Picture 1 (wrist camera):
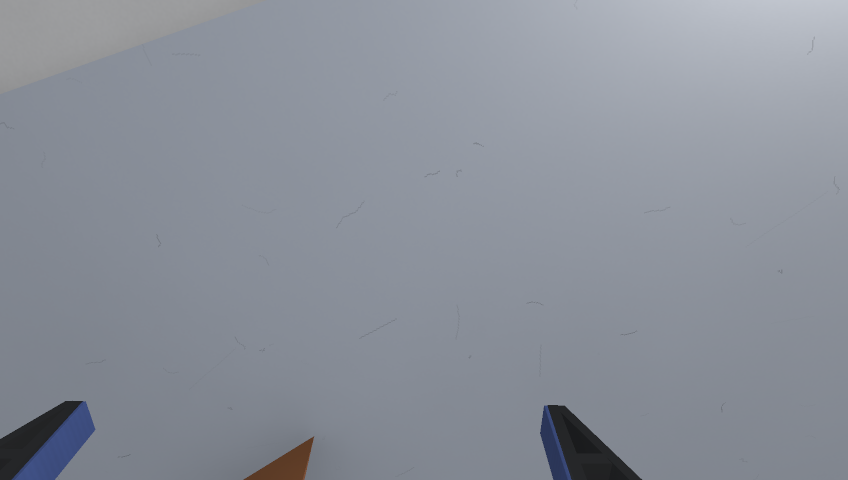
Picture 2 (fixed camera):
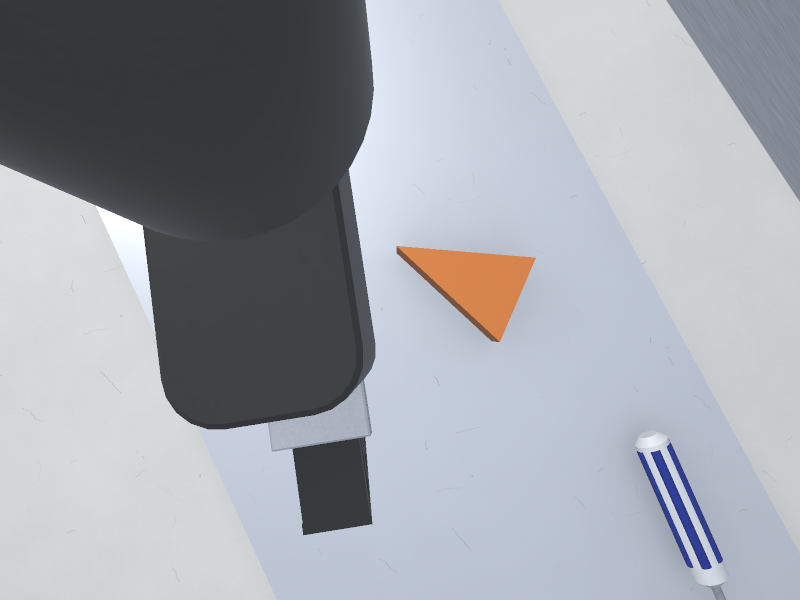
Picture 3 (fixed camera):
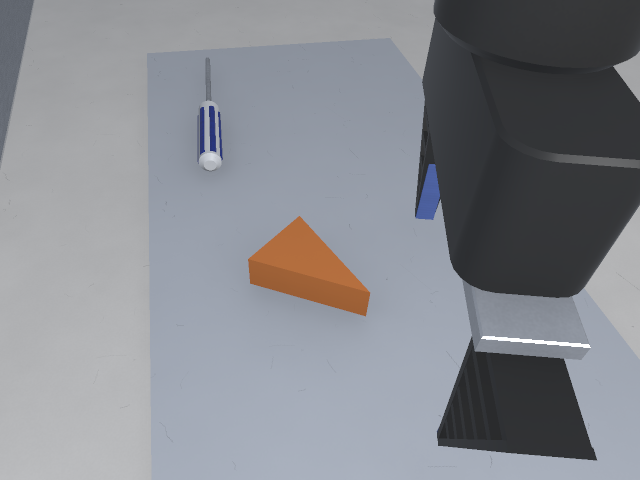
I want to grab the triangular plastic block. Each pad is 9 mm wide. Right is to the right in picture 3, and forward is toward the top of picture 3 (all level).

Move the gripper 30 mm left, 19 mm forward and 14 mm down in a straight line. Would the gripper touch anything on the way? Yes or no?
No
